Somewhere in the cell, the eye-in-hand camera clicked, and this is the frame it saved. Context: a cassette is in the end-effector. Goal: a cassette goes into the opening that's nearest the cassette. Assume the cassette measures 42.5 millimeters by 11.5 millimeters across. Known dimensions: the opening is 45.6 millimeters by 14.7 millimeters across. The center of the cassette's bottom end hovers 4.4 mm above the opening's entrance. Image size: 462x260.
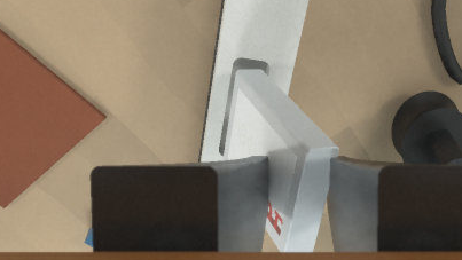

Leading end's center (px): [242, 117]
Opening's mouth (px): [243, 110]
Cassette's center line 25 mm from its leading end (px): [266, 148]
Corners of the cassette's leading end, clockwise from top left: [236, 68], [263, 68], [247, 160], [222, 163]
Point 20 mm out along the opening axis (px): [244, 134]
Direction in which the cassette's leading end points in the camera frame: [-0.44, -0.48, 0.76]
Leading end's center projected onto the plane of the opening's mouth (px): [241, 112]
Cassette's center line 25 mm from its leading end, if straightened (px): [243, 148]
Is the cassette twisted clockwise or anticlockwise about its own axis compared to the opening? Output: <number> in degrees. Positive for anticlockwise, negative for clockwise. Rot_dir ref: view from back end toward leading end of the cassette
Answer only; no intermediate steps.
1
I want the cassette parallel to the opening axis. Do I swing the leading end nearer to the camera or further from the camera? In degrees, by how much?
Further, 3°
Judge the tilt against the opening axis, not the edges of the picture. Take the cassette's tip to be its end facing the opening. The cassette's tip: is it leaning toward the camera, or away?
toward
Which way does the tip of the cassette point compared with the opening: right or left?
Left
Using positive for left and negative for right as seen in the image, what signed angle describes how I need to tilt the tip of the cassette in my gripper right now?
-20°
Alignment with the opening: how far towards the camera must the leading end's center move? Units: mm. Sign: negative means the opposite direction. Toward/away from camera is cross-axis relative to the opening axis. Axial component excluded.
0.7
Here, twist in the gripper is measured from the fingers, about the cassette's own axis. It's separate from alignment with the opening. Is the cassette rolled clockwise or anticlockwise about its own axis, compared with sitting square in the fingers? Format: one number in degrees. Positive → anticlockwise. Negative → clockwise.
-12
